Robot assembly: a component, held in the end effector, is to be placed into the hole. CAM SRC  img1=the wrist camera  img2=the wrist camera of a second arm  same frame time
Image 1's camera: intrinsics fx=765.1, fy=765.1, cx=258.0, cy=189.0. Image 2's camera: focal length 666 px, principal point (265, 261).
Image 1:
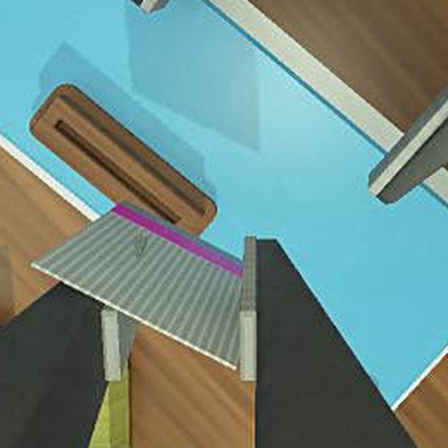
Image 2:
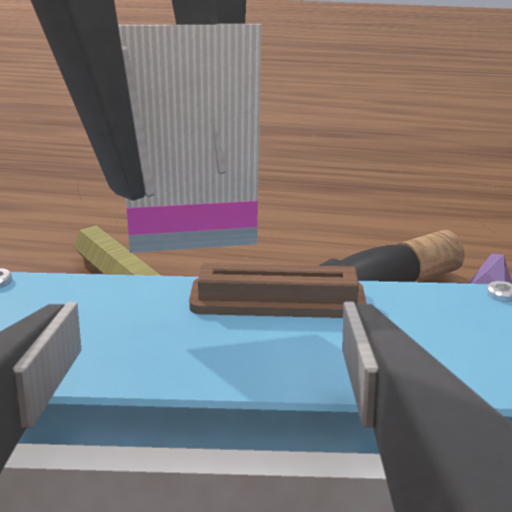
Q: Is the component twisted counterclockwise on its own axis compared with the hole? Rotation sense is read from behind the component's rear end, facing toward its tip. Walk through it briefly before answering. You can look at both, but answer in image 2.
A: Across its tip, its midline runs from (132, 252) to (254, 243)
Matched to the hole, that would run from (133, 245) to (255, 249)
So it's rolled about 13° counterclockwise
So: Yes

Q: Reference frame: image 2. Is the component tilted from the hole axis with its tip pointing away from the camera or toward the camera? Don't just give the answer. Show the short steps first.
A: Tip at (194, 247)
30 mm back along its center line: (190, 105)
If it were straight, that would be at (188, 106)
The difference has a component of 1.2 px away from the camera
At about 1.51 px/mm, that's 1.2 / 1.51 = 0.8 mm
Its rear end leans asin(0.8 / 30) = 2° that way, so its tip points toward the camera
So: Toward

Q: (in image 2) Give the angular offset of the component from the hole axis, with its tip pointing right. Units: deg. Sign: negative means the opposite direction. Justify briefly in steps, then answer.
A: Tip at (194, 247)
30 mm back along its center line: (190, 105)
If it were straight, that would be at (188, 106)
The difference has a component of 1.6 px right
At about 5.32 px/mm, that's 1.6 / 5.32 = 0.3 mm
Its rear end leans asin(0.3 / 30) = 1° that way, so its tip points left
So: -1

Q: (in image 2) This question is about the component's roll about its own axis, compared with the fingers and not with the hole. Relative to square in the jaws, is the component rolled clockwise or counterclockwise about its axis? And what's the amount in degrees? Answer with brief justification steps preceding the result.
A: Across its tip, its midline runs from (132, 252) to (254, 243)
Square in the fingers, that would run from (140, 264) to (243, 232)
So it's rolled about 27° clockwise
So: Clockwise, 27°

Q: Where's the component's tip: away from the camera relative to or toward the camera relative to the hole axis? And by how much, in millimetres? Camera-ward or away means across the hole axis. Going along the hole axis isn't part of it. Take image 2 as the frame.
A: Toward, 0.2 mm
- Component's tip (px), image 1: (192, 236)
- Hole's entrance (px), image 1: (116, 172)
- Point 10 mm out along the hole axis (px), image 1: (103, 178)
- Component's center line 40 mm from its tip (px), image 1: (142, 304)
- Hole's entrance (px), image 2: (278, 272)
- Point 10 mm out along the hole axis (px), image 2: (279, 231)
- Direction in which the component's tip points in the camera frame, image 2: [-0.02, 0.89, 0.46]
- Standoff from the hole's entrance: 6.3 mm
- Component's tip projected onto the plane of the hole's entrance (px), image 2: (195, 273)
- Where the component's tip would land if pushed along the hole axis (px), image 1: (196, 229)

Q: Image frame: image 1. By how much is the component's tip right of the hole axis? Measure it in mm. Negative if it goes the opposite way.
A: 14.5

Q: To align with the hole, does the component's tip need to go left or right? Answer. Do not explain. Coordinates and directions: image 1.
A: Left
